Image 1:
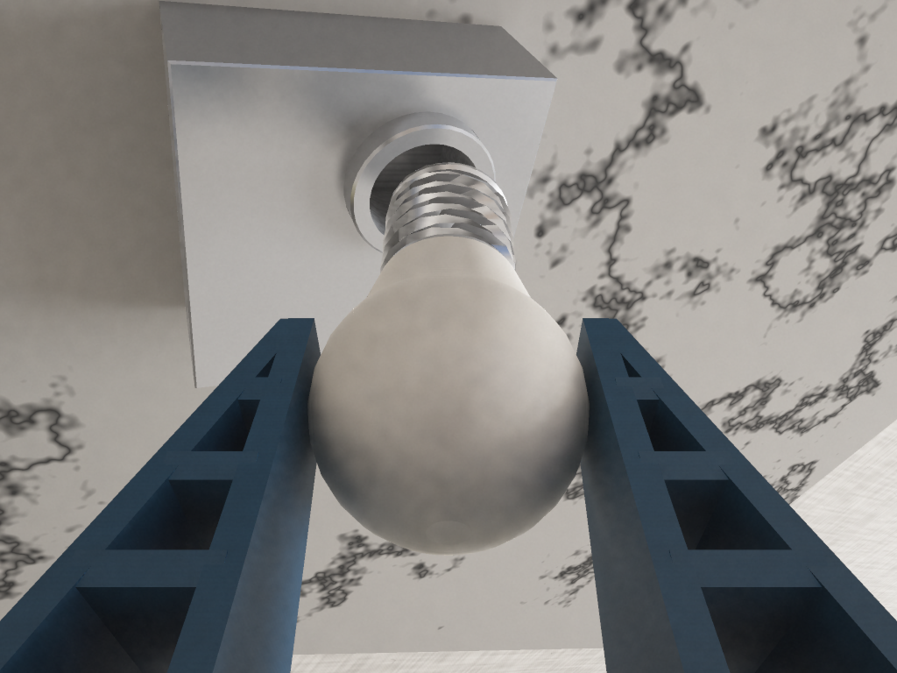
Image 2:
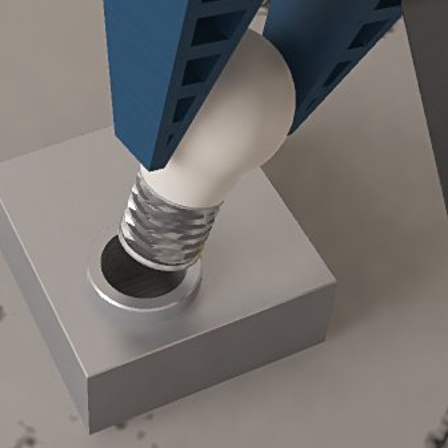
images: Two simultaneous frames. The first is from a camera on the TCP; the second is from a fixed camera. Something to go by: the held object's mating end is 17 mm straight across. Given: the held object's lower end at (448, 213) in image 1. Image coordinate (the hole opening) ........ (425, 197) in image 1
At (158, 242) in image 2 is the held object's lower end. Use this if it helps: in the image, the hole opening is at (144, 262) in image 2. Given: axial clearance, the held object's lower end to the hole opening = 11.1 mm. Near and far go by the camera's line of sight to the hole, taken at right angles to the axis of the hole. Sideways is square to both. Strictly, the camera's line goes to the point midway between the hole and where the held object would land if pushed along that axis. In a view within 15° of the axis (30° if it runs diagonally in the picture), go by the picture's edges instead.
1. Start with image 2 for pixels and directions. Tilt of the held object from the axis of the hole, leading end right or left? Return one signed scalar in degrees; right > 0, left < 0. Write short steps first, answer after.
Leading end at (158, 242)
30 mm back along its center line: (206, 122)
If it were straight, that would be at (161, 139)
The difference has a component of 45.1 px right
At about 5.69 px/mm, that's 45.1 / 5.69 = 7.9 mm
Its rear end leans asin(7.9 / 30) = 15° that way, so its leading end points left
=> -15

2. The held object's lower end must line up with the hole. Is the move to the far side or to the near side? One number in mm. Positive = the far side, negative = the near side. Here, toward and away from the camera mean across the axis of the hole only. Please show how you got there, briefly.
Image 2: leading end at (158, 242), hole at (144, 262)
Image 1: leading end at (448, 213), hole at (425, 197)
Let g be the gap along the axis, d the offset away from image 2's camera, and s the offset to the right in image 2
s ≈ 2.6 mm
In image 2 it looks 3.8 mm out along the axis: 0.58 g + 0.81 d - 0.01 s = 3.8
In image 1 it looks 1.5 mm across the axis (right is positive): -0.88 d - 0.48 s = 1.5
Solving: g = 11.0 mm, d = -3.1 mm
=> +3.1

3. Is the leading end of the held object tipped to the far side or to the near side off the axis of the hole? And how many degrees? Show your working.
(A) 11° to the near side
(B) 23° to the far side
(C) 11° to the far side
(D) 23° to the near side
Leading end at (158, 242)
30 mm back along its center line: (206, 122)
If it were straight, that would be at (161, 139)
The difference has a component of 25.0 px to the far side
At about 4.25 px/mm, that's 25.0 / 4.25 = 5.9 mm
Its rear end leans asin(5.9 / 30) = 11° that way, so its leading end points to the near side
=> A

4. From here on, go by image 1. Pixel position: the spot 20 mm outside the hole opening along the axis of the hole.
(472, 275)

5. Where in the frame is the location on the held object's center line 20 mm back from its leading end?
(448, 311)

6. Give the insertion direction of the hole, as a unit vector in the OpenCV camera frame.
[-0.33, -0.65, 0.68]

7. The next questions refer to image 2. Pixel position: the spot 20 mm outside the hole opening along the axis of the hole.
(145, 199)

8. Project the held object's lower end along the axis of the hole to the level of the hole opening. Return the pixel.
(157, 275)

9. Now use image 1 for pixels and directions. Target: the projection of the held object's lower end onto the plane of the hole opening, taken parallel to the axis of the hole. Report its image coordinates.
(423, 173)
